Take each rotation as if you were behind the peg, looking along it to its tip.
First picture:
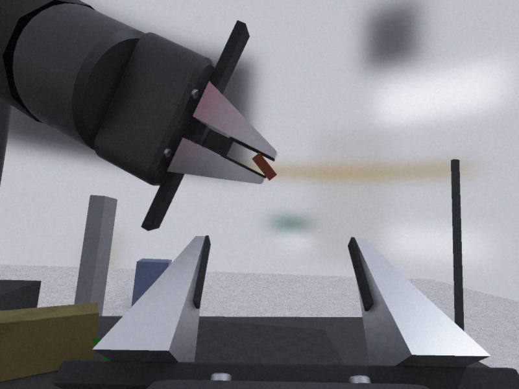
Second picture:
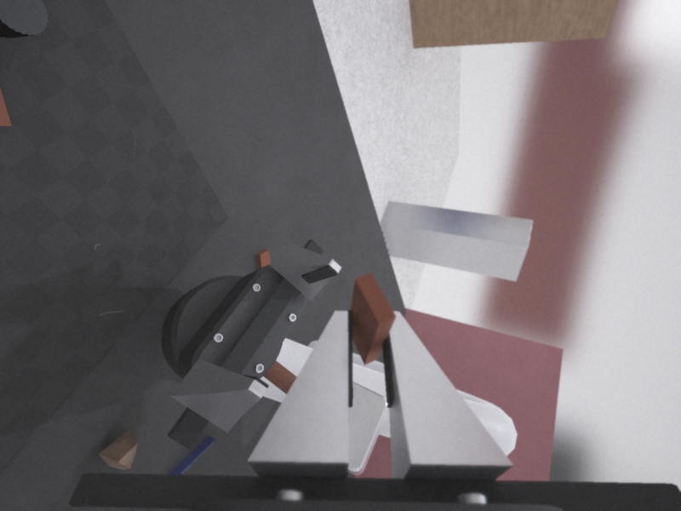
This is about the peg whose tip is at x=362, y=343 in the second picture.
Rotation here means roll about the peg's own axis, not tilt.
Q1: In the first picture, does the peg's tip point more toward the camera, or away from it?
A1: Toward
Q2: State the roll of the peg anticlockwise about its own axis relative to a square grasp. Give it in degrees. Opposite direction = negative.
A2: 25
